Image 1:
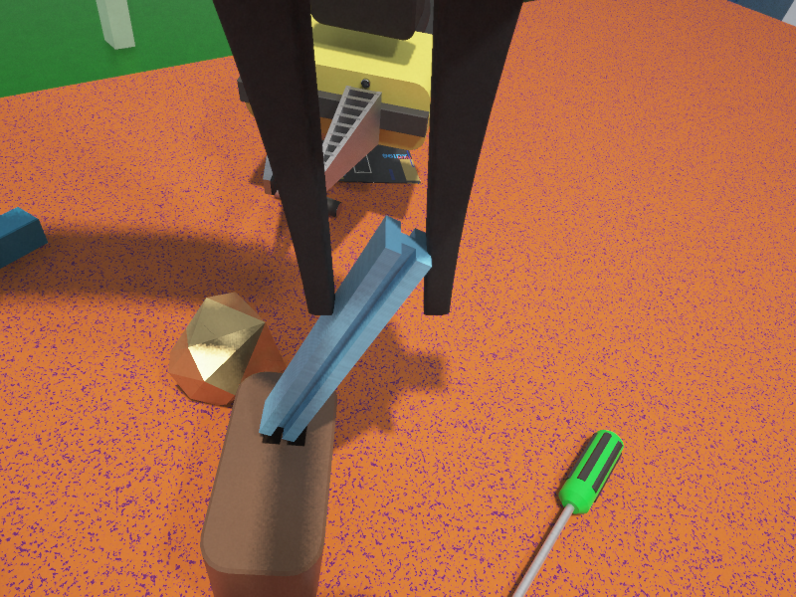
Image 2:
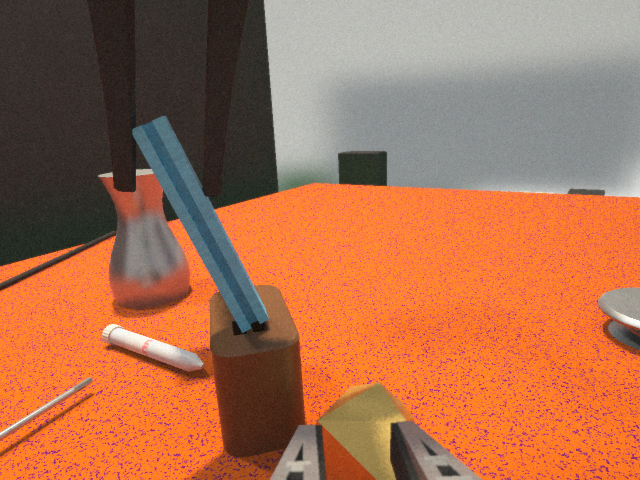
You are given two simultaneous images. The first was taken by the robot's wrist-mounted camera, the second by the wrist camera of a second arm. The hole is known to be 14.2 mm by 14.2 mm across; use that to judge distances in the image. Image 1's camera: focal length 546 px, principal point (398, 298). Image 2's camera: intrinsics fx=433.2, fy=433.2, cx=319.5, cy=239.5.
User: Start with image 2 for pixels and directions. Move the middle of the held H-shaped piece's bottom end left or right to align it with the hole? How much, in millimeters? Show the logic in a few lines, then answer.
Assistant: Tip at (254, 319), hole at (249, 325)
Gap along the axis ≈ 2.3 mm
Pushed straight in, it lands at (254, 324)
Its miss has a component of 5.5 px right
Scale that way ≈ 2.32 px/mm
Offset = 5.5 / 2.32 = 2.4 mm
=> Left, 2.4 mm
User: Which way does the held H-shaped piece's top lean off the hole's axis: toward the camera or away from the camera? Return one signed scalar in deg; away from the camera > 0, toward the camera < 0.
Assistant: -2
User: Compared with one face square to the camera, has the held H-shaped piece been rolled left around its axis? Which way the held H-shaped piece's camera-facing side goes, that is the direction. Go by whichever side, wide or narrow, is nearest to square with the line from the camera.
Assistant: Yes
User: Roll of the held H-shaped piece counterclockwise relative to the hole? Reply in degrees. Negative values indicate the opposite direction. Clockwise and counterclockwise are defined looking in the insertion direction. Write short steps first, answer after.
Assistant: Across its tip, its midline runs from (241, 326) to (267, 313)
Matched to the hole, that would run from (241, 326) to (267, 313)
So it's rolled about 0°
=> 0
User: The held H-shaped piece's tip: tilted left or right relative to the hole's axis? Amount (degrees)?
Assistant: Right, 20°
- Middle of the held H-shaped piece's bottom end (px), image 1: (279, 421)
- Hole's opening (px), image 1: (286, 425)
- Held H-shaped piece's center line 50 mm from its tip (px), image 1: (339, 337)
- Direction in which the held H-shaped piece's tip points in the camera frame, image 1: [-0.48, 0.62, 0.62]
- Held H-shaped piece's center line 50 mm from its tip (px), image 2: (200, 219)
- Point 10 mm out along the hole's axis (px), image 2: (247, 304)
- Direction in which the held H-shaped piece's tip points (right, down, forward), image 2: [0.38, 0.86, 0.34]
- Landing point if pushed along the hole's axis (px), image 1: (279, 424)
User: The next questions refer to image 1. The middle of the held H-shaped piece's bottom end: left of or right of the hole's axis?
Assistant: Left
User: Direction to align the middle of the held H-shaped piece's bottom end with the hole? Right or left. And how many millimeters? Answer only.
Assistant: Right, 2.3 mm
